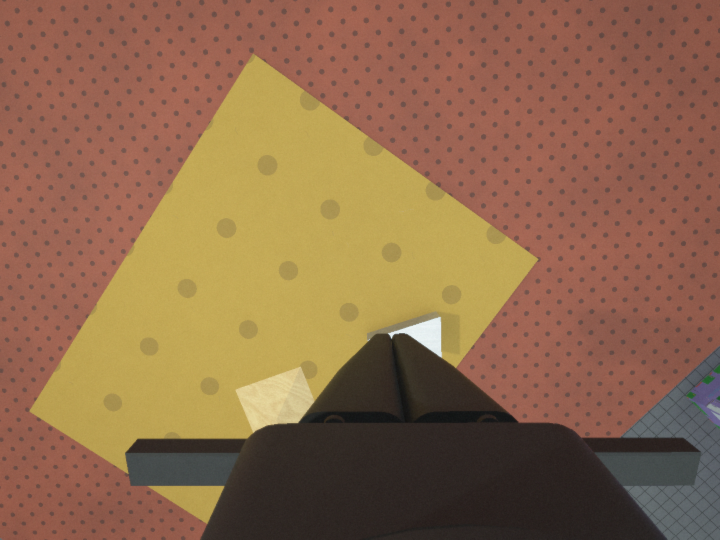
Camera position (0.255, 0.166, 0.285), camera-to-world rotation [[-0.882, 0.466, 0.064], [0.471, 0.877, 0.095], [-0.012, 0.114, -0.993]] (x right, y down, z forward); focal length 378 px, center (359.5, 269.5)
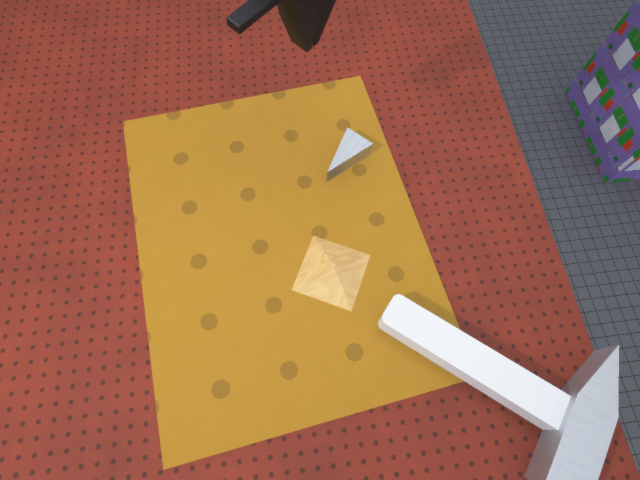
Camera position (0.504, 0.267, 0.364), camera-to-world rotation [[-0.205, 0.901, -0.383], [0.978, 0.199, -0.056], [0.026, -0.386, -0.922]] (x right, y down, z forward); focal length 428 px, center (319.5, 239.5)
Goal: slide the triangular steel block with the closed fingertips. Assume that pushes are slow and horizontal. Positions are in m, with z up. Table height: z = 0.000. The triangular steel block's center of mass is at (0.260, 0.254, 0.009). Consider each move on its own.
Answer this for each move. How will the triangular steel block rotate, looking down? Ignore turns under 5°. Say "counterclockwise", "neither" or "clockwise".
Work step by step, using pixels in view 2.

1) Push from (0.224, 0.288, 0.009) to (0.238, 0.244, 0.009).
Center of mass: (348, 152)
Path: (387, 130) to (342, 133)
Looking along the push, its line passes 0.023 m right of the center of mass.
Pushing on the right turns it counterclockwise.
Answer: counterclockwise

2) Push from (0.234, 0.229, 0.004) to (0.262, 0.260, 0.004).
Center of mass: (348, 152)
Path: (328, 130) to (353, 158)
Looking along the push, its line passes 0.002 m left of the center of mass.
The fingertip meets that side 32° from head-on, so it slides along it, and the force ends up left of the center of mass.
That turns it clockwise.
Answer: clockwise

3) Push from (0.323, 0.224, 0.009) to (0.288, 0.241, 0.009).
Center of mass: (348, 152)
Path: (304, 202) to (329, 174)
The line of the push goes through the center of mass.
That leaves almost no lever to turn it.
Answer: neither

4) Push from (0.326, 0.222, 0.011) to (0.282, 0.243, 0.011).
Center of mass: (348, 152)
Path: (301, 204) to (333, 168)
The line of the push goes through the center of mass.
That leaves almost no lever to turn it.
Answer: neither
